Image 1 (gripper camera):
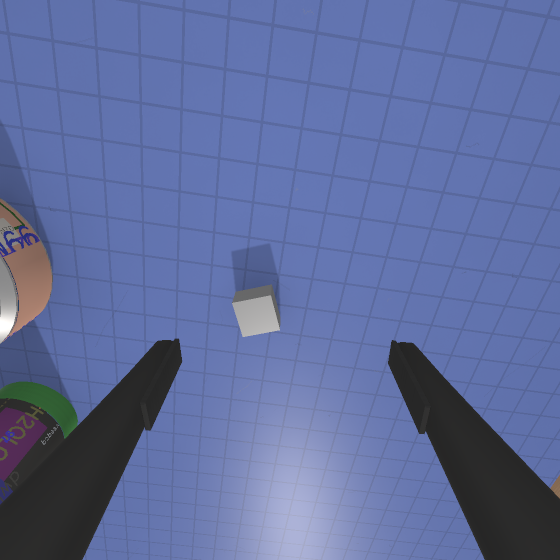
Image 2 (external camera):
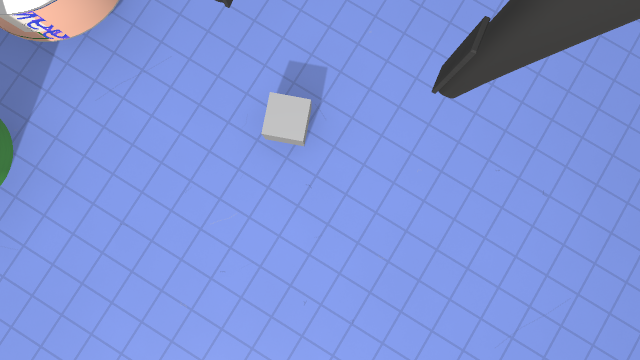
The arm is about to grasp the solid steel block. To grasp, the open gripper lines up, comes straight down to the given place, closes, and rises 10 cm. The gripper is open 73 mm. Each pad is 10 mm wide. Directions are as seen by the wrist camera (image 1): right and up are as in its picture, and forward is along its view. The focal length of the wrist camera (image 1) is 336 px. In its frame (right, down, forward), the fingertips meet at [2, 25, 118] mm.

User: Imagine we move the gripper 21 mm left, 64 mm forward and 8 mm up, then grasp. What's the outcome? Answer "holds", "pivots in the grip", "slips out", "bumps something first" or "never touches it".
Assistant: holds
